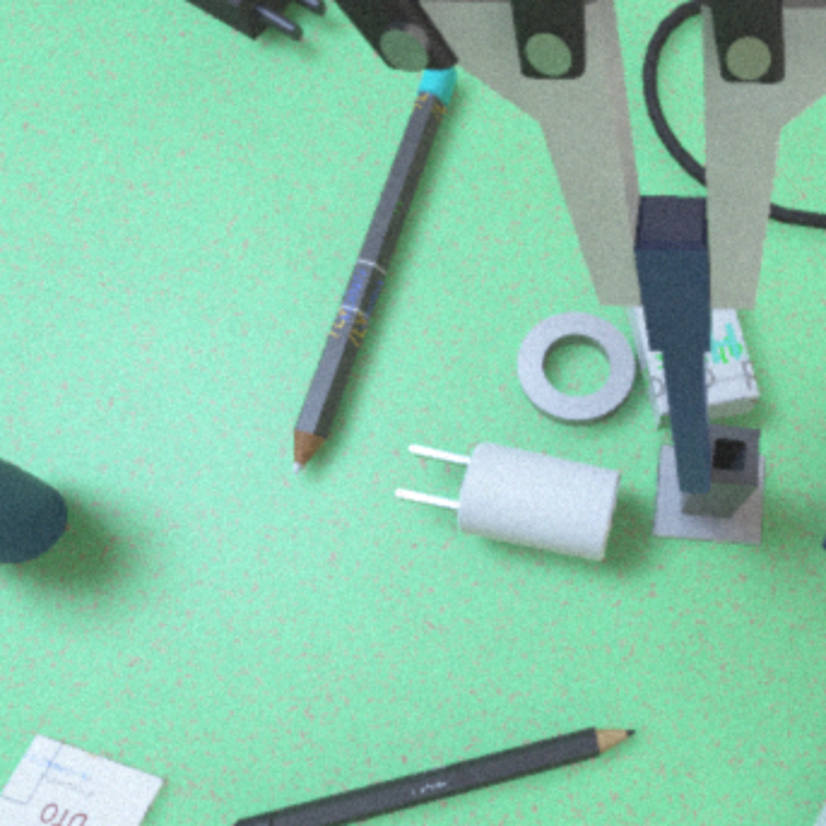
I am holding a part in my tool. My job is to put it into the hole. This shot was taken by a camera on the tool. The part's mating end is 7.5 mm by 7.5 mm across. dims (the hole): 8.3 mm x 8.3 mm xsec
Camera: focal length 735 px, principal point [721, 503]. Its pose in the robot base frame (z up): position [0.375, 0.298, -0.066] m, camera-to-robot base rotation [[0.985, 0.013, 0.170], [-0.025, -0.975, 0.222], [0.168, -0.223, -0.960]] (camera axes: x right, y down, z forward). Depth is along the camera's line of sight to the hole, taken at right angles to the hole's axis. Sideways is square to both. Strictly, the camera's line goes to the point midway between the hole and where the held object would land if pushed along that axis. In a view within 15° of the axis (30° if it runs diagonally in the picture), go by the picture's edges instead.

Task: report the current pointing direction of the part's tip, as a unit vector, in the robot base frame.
[0.17, -0.21, -0.96]

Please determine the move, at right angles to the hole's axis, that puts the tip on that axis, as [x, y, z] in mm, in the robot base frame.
[9.2, 7.0, 0.0]

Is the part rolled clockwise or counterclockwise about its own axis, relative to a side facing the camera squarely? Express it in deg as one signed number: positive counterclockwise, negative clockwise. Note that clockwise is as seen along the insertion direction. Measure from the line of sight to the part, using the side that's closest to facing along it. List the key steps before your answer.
Across its tip, its midline runs from [679, 478] to [710, 479]
Square to the camera, that would run from [679, 480] to [710, 478]
So it's rolled about 8° clockwise
=> -8

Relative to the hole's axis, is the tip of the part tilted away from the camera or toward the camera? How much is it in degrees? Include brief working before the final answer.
Tip at [695, 479]
50 mm back along its center line: [684, 358]
If it were straight, that would be at [731, 409]
The difference has a component of 24.3 px away from the camera
At about 5.05 px/mm, that's 24.3 / 5.05 = 4.8 mm
Its rear end leans asin(4.8 / 50) = 6° that way, so its tip points toward the camera
=> 6° toward

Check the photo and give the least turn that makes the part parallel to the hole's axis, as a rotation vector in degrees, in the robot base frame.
[12, 10, 0]

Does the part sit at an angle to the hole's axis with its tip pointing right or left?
right

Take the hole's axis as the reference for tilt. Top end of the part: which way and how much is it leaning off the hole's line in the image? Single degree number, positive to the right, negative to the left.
-14°

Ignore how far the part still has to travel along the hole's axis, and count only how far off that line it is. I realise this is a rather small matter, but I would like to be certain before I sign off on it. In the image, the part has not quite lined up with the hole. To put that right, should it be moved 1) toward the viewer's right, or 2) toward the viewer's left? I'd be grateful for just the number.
1

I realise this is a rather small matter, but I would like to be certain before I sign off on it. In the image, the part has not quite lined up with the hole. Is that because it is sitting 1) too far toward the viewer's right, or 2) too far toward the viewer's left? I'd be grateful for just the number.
2

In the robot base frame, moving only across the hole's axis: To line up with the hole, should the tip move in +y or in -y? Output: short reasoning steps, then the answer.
Move right ≈ 4.4 mm, along [0.87, -0.50, 0.00]
Move away from the camera ≈ 10.7 mm, along [0.50, 0.87, 0.00]
y: 4.4 × -0.5 + 10.7 × 0.87 = 7.1 mm
=> +y

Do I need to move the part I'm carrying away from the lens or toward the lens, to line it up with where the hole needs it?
I need to move it away from the lens.

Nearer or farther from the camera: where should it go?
farther
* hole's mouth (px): [729, 454]
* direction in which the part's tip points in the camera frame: [0.01, 0.42, 0.91]
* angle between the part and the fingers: 0°
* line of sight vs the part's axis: 27°
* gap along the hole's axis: 1.5 mm
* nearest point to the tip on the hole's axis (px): [730, 453]
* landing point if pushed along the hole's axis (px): [694, 480]
